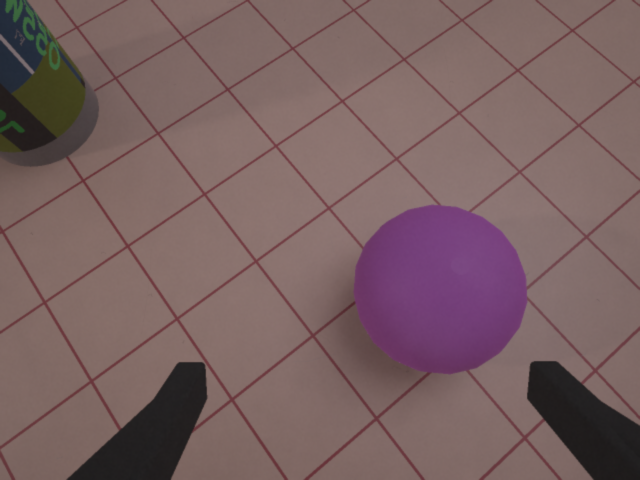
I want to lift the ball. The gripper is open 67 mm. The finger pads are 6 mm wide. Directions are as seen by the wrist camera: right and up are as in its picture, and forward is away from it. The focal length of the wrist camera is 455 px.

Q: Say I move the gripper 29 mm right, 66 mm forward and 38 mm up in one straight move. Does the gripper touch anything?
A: No.
